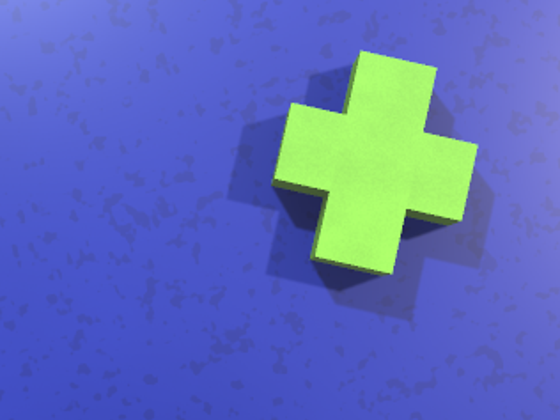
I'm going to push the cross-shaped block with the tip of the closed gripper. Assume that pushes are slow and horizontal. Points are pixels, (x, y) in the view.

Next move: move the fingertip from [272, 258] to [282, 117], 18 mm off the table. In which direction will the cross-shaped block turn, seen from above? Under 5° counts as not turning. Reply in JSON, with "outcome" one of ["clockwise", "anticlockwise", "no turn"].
{"outcome": "clockwise"}

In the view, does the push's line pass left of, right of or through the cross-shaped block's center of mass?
Left of it

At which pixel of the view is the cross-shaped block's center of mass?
[371, 165]
